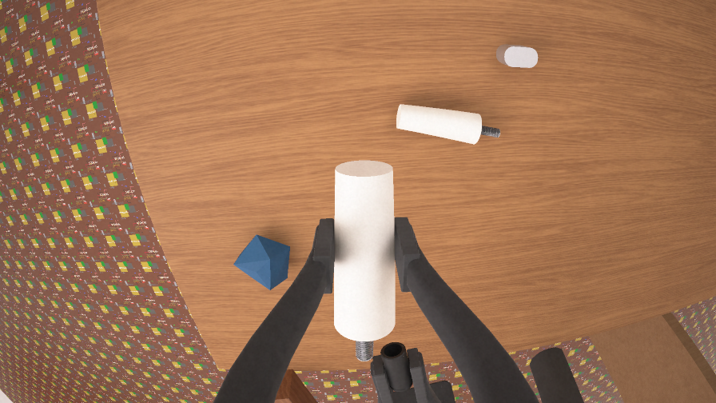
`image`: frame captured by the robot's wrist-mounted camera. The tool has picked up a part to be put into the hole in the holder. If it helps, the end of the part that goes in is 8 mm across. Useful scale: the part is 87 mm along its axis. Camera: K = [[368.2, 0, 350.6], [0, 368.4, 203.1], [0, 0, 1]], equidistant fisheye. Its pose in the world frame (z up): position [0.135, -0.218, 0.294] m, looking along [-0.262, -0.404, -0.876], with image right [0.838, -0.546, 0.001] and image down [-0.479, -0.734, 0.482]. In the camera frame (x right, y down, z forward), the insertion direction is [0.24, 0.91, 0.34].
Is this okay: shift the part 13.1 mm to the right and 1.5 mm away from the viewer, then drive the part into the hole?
Not yet. Swing the part's rear end 12 deg to the left and 3 deg away from the viewer, pivoting on its tip. Then make that move, and slide it straight in.
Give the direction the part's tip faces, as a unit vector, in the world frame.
[-0.53, -0.84, 0.12]
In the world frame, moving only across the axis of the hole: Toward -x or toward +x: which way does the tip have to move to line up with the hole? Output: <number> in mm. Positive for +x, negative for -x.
11.8
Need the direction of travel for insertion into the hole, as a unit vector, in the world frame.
[-0.32, -0.94, 0.14]
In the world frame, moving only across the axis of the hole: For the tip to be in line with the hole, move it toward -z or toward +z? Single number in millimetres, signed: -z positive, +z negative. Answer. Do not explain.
3.6
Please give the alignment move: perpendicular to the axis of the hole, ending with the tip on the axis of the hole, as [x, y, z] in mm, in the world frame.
[11.8, -4.7, -3.6]
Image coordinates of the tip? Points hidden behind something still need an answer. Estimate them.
(364, 355)
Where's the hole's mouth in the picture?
(392, 350)
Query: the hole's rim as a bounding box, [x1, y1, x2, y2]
[383, 343, 401, 356]
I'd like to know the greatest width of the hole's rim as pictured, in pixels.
18
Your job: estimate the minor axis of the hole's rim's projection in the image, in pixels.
12
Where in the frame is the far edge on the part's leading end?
(363, 349)
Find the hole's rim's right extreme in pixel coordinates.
(401, 347)
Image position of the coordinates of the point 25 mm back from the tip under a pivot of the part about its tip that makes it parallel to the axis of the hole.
(351, 314)
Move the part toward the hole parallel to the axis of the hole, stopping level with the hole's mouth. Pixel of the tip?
(365, 360)
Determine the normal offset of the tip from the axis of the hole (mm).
13.2
